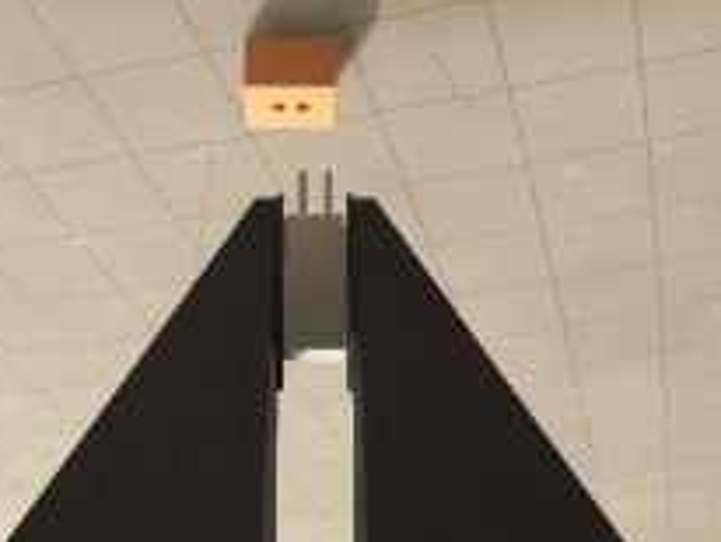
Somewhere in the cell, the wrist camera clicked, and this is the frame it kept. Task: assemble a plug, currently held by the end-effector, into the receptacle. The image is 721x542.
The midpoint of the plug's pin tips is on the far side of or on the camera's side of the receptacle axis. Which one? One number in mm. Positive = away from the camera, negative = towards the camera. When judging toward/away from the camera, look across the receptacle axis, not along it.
-0.3
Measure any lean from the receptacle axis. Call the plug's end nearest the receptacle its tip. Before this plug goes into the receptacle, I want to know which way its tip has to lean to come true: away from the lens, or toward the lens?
Away from the lens
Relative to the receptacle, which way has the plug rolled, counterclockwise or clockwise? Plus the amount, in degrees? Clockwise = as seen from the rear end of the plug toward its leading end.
Unclear from this view: somewhere between 5° clockwise and 34° counterclockwise. A closer look or another angle would help.
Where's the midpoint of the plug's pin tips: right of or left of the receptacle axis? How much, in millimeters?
3.5 mm right
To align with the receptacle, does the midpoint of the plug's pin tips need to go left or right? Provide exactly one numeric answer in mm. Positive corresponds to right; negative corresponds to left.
-3.5
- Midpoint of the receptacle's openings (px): (291, 107)
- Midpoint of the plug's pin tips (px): (315, 173)
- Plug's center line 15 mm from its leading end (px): (315, 271)
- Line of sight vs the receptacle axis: 52°
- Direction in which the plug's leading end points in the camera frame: [0.00, -0.79, 0.61]
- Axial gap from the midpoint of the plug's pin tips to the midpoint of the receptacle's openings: 11.8 mm
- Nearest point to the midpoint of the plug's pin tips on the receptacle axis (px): (289, 174)
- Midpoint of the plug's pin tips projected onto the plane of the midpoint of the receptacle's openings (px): (315, 106)
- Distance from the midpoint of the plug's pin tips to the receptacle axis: 3.5 mm
